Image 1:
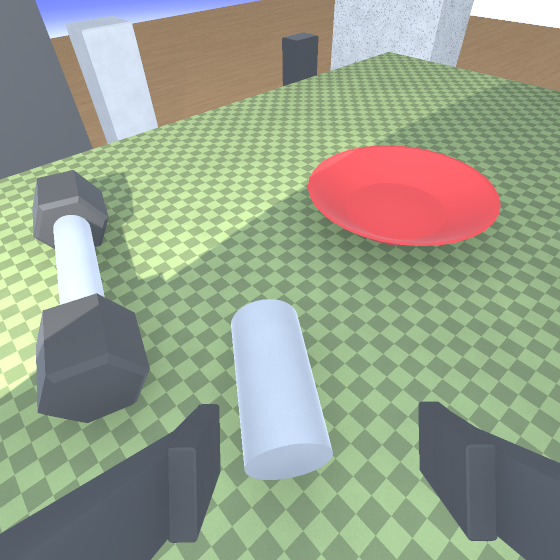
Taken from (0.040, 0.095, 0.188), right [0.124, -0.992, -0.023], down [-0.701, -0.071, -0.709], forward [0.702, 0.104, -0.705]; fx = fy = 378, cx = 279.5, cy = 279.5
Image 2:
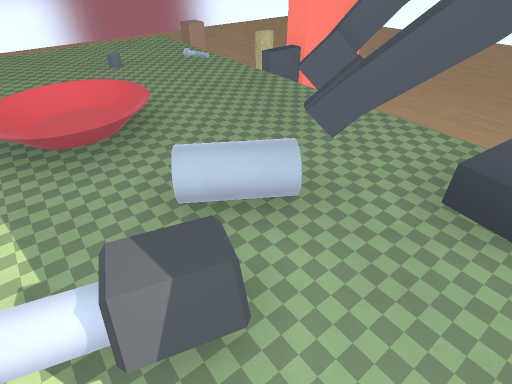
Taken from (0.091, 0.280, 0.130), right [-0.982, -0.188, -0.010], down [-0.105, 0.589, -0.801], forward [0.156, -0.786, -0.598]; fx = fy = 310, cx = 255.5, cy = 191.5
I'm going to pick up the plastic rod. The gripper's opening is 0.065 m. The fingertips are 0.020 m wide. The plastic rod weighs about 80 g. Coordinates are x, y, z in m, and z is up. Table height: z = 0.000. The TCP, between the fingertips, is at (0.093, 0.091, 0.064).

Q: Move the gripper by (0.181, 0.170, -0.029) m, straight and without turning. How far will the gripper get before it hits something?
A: About 0.118 m

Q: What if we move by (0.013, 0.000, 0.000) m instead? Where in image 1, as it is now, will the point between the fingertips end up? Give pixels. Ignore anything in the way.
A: (320, 402)

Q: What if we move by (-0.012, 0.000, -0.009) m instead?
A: (315, 484)

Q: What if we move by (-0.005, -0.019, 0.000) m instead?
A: (377, 461)

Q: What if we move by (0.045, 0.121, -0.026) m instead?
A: (74, 341)
